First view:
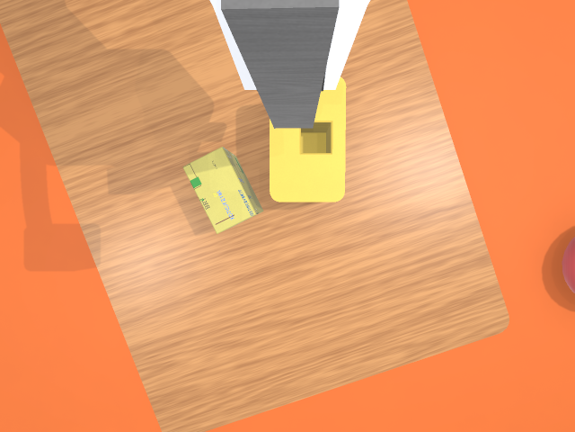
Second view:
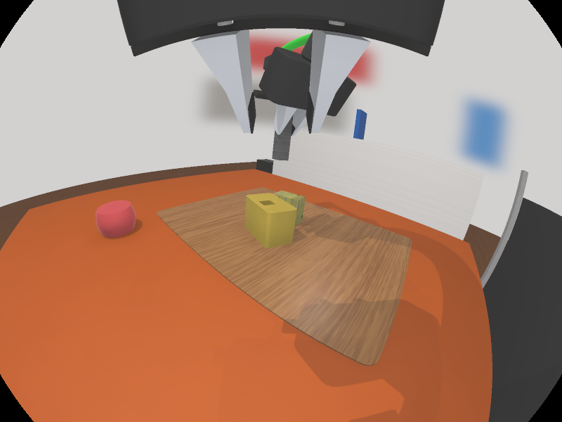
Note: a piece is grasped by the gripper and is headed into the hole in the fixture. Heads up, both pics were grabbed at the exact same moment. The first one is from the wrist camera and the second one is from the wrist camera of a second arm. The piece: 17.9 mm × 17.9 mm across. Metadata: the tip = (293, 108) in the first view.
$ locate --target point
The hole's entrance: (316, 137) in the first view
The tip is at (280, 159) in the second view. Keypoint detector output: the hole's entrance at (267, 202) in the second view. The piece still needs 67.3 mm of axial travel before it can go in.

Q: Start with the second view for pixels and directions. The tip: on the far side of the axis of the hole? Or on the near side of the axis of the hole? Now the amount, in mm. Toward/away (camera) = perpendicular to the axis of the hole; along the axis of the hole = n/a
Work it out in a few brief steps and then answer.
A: Tip at (280, 159), hole at (267, 202)
Gap along the axis ≈ 67.3 mm
Pushed straight in, it lands at (275, 201)
Its miss has a component of 1.5 px to the far side
Scale that way ≈ 0.21 px/mm
Offset = 1.5 / 0.21 = 7.1 mm
=> far side, 7.1 mm

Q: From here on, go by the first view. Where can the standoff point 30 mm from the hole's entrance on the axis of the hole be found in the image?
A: (319, 127)

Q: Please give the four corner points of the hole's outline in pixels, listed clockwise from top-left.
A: (301, 122), (331, 122), (331, 152), (300, 152)

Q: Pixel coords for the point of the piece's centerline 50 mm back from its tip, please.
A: (289, 66)

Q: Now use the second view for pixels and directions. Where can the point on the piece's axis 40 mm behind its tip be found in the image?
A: (282, 133)

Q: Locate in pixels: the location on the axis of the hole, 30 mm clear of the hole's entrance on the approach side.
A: (268, 183)

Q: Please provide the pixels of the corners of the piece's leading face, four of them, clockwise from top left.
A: (272, 158), (281, 159), (288, 160), (278, 160)

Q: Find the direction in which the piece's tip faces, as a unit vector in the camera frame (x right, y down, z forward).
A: [-0.10, 0.94, 0.33]

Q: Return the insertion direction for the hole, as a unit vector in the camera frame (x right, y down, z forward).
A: [-0.11, 0.93, 0.36]

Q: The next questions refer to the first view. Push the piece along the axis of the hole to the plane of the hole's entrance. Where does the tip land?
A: (293, 137)

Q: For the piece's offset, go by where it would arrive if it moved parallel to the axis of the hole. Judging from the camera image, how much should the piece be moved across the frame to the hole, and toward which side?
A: 15.0 mm toward the right

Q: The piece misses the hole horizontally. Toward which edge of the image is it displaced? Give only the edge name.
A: left
